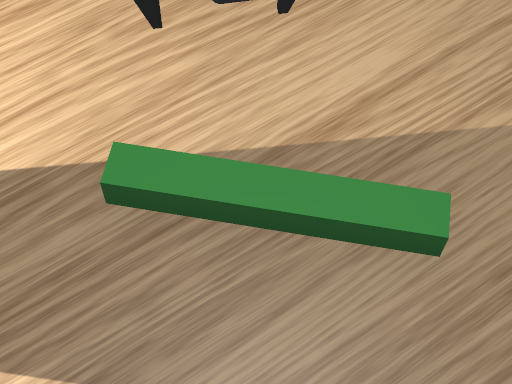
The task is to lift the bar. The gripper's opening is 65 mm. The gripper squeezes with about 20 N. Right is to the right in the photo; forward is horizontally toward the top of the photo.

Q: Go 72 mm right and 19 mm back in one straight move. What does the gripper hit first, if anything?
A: Nothing
